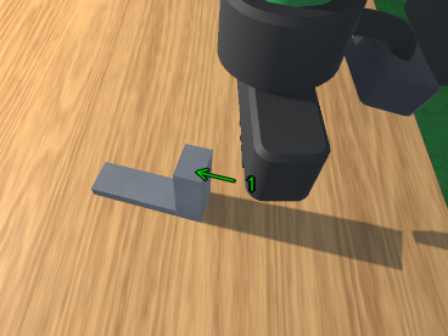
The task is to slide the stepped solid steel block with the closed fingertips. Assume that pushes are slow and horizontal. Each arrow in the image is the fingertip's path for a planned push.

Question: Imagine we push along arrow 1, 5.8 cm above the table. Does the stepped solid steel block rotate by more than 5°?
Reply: No

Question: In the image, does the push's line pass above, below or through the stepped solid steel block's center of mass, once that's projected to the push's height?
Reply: Through it

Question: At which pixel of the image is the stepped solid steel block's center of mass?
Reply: [172, 186]

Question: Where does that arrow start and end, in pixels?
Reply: From [234, 180] to [197, 172]
